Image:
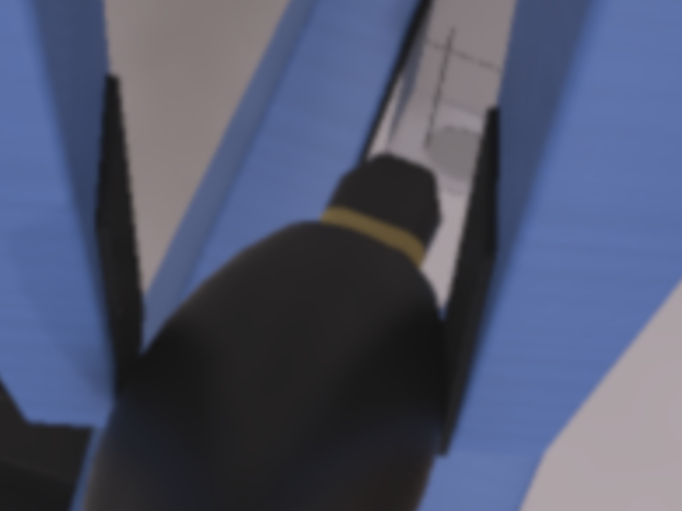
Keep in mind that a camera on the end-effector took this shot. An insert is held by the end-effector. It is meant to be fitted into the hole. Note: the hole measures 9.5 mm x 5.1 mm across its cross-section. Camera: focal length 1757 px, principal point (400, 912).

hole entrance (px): (483, 163)
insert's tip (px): (405, 170)
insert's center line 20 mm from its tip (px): (306, 376)
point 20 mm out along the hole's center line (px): (434, 387)
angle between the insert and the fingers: 82.6 degrees
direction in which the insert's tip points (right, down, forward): [0.35, -0.87, 0.33]
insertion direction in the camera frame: [0.19, -0.94, 0.27]
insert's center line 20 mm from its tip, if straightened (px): (352, 401)
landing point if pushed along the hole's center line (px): (415, 126)

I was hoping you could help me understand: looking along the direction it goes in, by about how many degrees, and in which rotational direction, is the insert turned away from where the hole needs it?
12.3° counterclockwise

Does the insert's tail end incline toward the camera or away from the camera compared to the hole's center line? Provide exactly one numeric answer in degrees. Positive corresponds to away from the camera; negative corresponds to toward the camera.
-3.6

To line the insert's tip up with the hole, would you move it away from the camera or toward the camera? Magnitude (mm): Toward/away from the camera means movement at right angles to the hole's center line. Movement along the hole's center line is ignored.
2 mm away

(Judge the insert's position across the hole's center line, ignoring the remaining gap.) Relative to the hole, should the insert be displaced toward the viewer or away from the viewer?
Away from the viewer

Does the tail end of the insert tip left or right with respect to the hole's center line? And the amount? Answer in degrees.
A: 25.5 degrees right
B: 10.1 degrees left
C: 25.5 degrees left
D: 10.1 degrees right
B

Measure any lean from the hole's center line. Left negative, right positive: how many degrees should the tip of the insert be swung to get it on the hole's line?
-10.1°

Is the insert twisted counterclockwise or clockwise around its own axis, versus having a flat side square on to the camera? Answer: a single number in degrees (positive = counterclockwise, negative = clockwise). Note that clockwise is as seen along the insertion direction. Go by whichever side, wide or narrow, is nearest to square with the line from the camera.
13.0

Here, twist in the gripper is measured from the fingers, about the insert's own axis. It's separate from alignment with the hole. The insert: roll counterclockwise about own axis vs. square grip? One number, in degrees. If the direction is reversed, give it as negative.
-0.1
